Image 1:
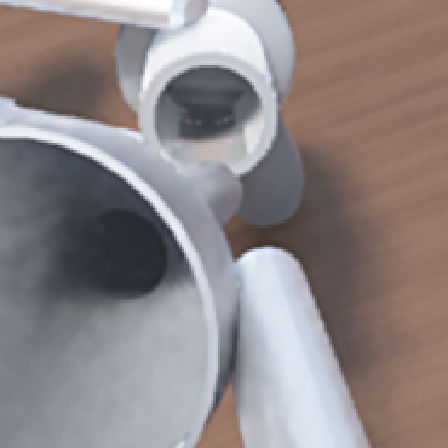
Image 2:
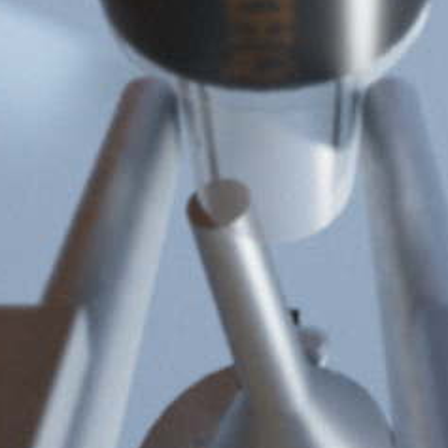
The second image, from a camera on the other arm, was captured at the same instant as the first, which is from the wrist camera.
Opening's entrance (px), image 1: (208, 118)
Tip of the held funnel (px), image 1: (210, 191)
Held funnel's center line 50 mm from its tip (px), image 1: (112, 261)
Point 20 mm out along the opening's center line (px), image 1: (210, 159)
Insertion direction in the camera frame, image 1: [0.08, -0.28, 0.96]
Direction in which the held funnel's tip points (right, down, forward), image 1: [0.31, -0.09, 0.95]
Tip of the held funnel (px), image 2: (218, 203)
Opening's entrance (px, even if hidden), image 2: (274, 170)
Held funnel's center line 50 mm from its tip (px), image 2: (281, 396)
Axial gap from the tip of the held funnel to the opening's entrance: 10.3 mm
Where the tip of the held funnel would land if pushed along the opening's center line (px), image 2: (213, 166)
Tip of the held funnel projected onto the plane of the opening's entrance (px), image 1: (208, 169)
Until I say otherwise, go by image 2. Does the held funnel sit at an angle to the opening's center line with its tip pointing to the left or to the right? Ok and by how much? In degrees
Left, 8 degrees
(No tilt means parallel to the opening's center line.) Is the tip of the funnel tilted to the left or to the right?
The tip is tilted to the left.
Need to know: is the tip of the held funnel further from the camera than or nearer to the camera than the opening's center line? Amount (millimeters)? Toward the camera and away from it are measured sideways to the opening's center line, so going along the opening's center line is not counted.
Further, 1.7 mm
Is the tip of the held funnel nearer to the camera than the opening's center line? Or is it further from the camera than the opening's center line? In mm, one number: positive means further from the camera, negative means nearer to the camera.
+1.7
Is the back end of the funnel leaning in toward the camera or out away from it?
toward
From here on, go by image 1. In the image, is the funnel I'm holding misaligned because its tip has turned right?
Yes
